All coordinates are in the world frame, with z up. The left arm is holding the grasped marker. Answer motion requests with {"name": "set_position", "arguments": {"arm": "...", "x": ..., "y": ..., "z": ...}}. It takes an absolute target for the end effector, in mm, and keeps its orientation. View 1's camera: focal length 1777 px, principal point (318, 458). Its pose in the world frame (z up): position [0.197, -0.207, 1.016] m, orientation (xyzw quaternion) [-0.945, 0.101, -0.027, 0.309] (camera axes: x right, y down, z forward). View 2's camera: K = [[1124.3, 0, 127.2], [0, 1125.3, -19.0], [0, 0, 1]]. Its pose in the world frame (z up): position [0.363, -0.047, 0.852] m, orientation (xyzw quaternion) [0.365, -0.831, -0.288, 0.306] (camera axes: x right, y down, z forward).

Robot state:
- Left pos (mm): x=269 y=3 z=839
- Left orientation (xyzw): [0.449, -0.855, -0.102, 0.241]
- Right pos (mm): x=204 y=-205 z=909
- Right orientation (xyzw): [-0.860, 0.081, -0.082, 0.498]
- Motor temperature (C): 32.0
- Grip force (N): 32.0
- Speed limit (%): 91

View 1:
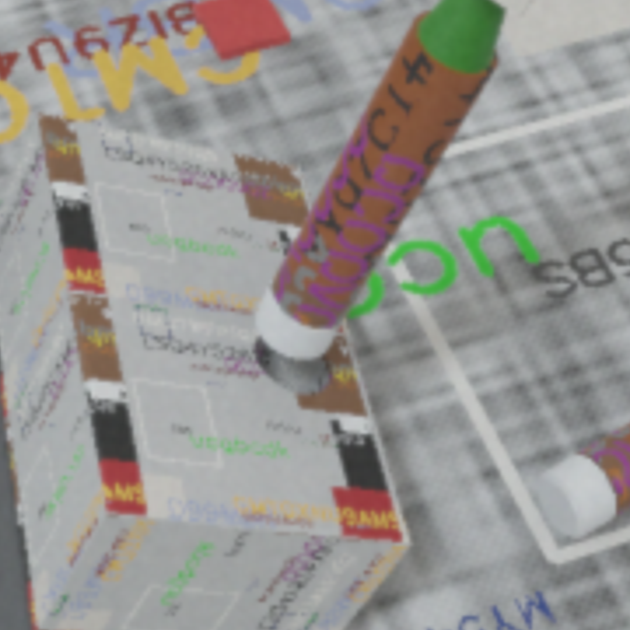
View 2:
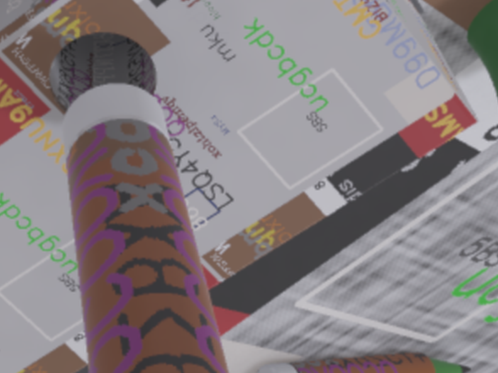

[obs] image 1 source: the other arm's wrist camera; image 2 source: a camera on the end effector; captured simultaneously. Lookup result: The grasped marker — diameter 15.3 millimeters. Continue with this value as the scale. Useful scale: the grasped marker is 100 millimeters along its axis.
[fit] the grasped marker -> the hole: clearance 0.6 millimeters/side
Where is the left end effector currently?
x=269 y=3 z=839
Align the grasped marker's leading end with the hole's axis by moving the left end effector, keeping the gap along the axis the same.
{"name": "set_position", "arguments": {"arm": "left", "x": 272, "y": 2, "z": 837}}
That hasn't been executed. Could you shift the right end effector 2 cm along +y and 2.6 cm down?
{"name": "set_position", "arguments": {"arm": "right", "x": 204, "y": -185, "z": 883}}
